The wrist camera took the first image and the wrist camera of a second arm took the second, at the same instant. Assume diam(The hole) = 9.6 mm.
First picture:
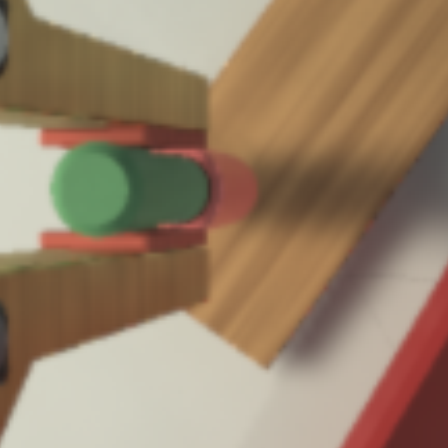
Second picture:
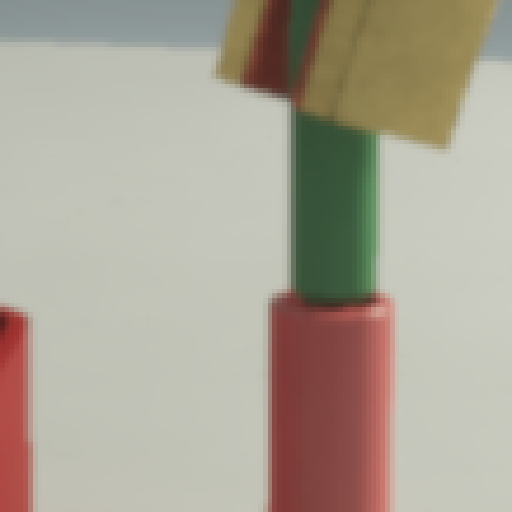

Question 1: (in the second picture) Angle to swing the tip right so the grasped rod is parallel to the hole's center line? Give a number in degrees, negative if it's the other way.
0
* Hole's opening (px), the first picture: (176, 189)
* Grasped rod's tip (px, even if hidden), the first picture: (175, 189)
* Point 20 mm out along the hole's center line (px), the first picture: (147, 190)
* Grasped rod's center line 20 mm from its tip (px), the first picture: (146, 189)
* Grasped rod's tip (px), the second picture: (333, 297)
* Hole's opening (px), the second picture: (331, 299)
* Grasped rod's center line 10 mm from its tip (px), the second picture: (334, 200)
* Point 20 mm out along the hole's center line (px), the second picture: (334, 102)
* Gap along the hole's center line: 0.2 mm
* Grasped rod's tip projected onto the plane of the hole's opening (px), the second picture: (333, 299)
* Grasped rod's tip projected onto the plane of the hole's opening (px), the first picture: (176, 189)
